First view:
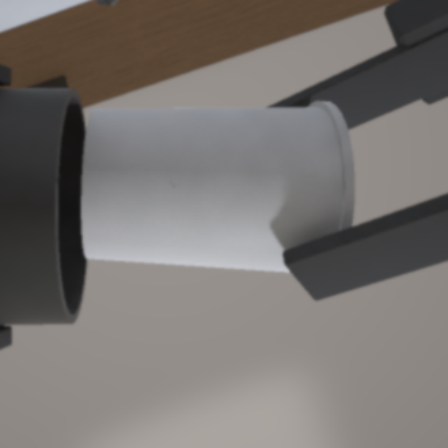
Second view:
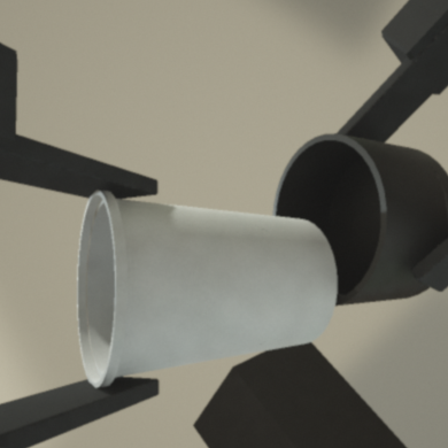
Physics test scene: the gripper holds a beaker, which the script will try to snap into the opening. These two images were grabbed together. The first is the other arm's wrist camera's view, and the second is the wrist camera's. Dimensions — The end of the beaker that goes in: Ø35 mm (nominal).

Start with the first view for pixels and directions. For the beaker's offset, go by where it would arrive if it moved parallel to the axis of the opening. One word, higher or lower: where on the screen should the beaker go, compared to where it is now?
lower
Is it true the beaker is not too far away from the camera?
No
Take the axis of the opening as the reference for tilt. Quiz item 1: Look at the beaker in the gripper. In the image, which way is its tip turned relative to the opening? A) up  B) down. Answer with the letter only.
A
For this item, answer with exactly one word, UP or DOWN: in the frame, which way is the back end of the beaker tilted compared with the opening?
DOWN
